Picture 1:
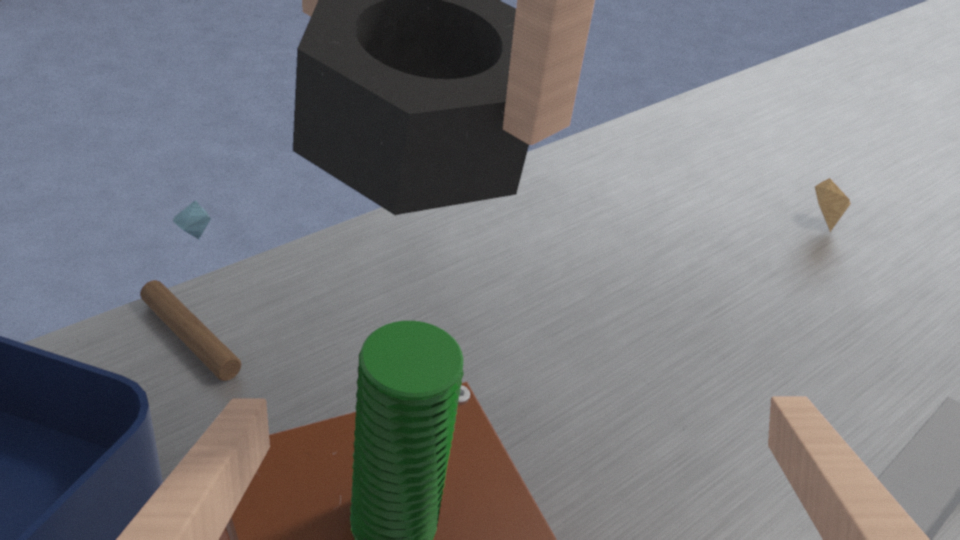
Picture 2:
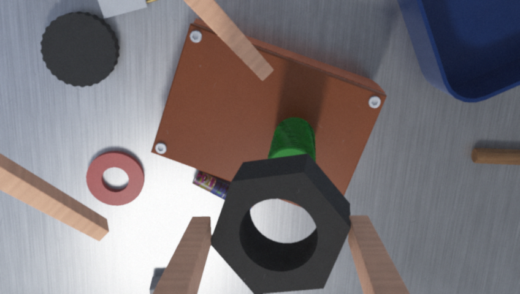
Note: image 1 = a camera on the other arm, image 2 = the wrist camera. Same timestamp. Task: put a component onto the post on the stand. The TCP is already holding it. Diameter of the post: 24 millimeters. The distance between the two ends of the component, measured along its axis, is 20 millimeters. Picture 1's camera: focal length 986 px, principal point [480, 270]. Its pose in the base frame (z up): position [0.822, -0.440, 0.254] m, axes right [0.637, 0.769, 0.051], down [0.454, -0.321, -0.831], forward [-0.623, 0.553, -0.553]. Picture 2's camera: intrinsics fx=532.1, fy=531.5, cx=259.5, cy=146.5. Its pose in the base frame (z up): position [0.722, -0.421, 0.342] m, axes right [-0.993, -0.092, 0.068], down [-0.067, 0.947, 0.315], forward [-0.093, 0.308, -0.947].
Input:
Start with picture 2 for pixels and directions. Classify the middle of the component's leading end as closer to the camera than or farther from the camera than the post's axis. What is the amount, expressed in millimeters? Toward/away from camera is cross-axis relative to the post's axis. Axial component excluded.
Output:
5.7 mm closer

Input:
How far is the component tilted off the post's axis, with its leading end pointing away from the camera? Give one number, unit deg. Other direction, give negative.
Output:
-1

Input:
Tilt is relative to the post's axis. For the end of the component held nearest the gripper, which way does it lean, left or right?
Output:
left
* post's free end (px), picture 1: [412, 355]
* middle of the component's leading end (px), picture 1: [414, 135]
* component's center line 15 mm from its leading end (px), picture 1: [425, 64]
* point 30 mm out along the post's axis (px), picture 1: [423, 254]
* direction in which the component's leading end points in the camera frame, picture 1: [-0.17, 0.70, 0.69]
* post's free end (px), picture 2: [290, 171]
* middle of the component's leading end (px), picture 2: [285, 210]
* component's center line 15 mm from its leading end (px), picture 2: [280, 228]
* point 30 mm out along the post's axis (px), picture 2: [288, 194]
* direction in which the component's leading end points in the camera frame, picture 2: [0.15, -0.27, 0.95]
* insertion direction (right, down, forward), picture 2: [0.09, -0.26, 0.96]
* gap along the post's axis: 61.3 mm
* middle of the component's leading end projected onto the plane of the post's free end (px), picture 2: [290, 159]
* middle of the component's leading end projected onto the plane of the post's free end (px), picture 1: [392, 367]

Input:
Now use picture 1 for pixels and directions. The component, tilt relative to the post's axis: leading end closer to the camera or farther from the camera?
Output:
farther

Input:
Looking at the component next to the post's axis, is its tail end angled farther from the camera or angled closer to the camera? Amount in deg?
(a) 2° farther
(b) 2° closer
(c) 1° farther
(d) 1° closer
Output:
b
